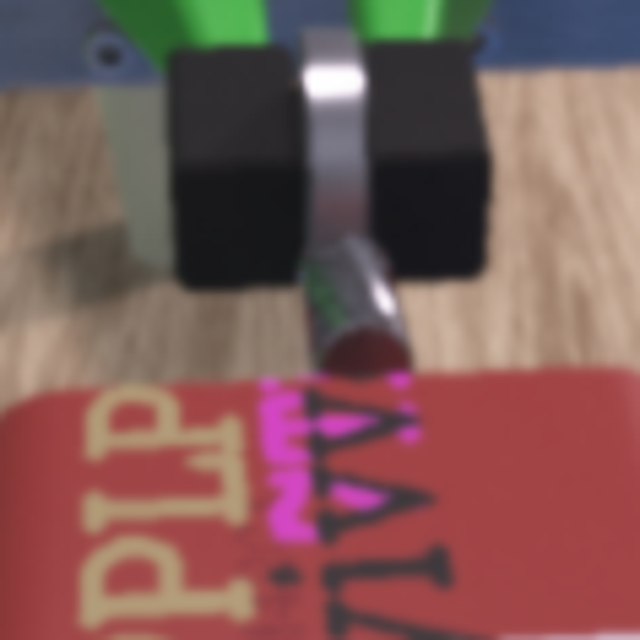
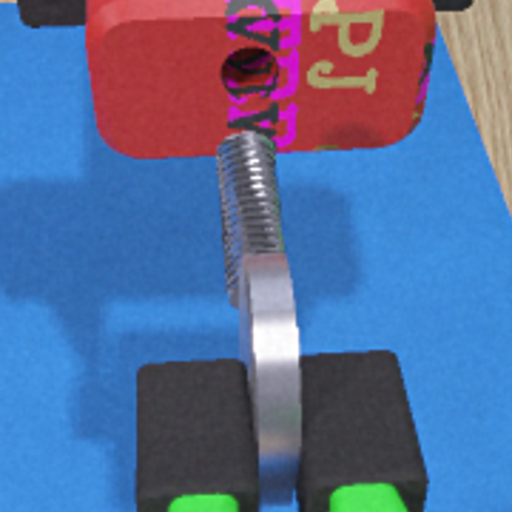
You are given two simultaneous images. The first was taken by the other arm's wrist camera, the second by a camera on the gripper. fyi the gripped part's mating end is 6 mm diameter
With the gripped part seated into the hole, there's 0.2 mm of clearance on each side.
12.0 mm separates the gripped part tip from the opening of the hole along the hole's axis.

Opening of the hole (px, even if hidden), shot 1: [359, 491]
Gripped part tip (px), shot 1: [365, 370]
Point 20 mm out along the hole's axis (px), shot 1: [332, 291]
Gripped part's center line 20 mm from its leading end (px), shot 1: [340, 260]
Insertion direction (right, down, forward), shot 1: [0.08, 0.67, -0.74]
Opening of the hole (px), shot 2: [250, 72]
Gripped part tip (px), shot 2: [245, 149]
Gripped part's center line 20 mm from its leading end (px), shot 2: [261, 326]
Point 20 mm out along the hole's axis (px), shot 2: [265, 201]
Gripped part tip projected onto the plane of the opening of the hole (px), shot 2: [237, 76]
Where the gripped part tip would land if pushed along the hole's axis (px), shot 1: [384, 496]

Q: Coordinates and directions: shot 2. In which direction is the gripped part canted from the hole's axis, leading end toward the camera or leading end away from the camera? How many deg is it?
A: Toward, 12°

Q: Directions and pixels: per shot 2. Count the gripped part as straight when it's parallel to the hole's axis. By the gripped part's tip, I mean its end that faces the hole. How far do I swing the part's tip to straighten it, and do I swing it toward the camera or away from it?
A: 12°, away from the camera

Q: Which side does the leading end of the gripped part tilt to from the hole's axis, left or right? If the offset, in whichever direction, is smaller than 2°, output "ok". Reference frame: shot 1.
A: ok

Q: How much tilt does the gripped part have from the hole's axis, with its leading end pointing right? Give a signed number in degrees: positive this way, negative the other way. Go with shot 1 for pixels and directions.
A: 2
